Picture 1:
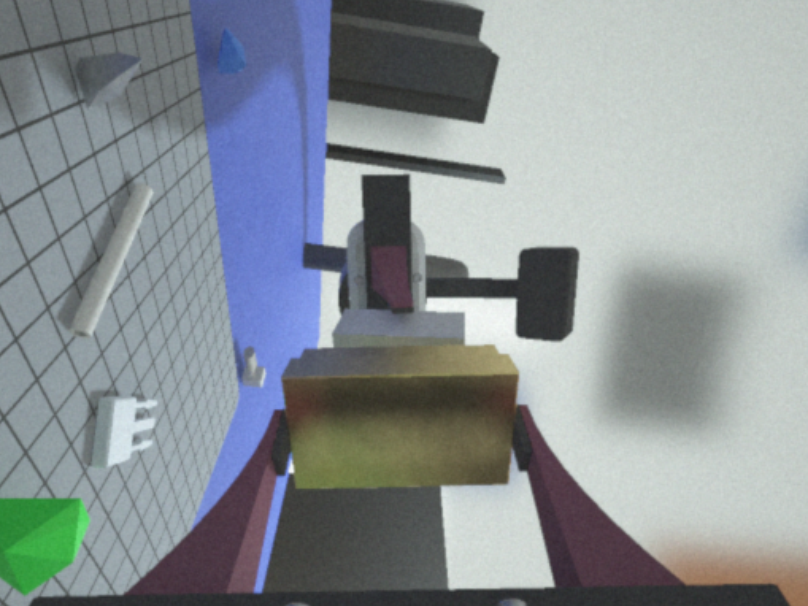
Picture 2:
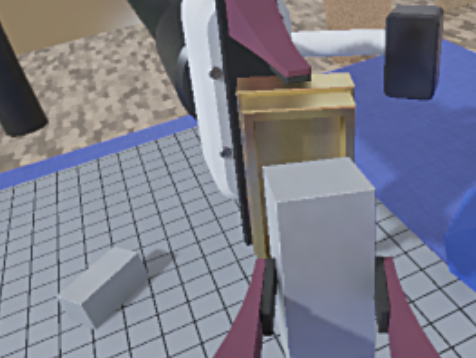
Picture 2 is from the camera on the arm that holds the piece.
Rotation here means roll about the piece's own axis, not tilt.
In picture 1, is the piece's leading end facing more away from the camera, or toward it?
toward
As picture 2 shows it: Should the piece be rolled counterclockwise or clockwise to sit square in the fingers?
clockwise
